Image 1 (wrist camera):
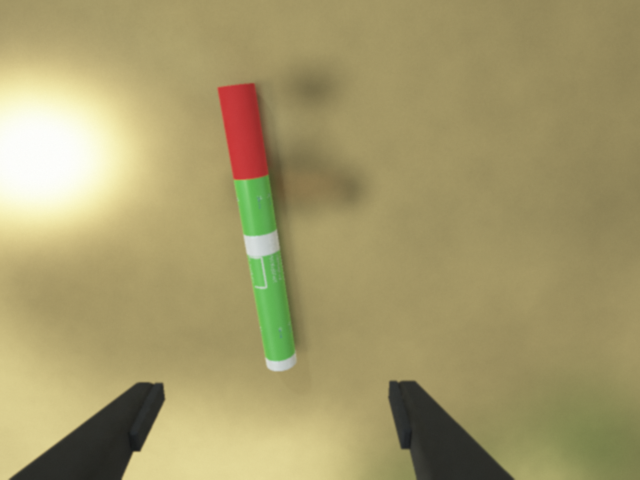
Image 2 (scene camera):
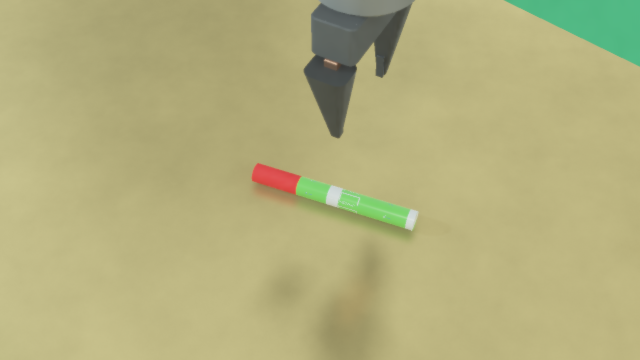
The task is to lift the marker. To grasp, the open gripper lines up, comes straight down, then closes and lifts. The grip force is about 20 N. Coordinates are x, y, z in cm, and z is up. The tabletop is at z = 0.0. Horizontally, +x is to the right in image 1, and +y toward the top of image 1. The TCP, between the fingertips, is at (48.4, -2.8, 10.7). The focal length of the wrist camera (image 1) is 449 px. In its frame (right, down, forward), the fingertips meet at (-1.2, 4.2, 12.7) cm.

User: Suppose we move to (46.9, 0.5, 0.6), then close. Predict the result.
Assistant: It's held firmly, and lifts cleanly.

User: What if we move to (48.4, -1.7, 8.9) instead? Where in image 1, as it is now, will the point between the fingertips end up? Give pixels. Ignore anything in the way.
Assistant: (280, 322)

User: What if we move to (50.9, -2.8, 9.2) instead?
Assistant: (359, 357)

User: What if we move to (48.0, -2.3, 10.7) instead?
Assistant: (259, 375)
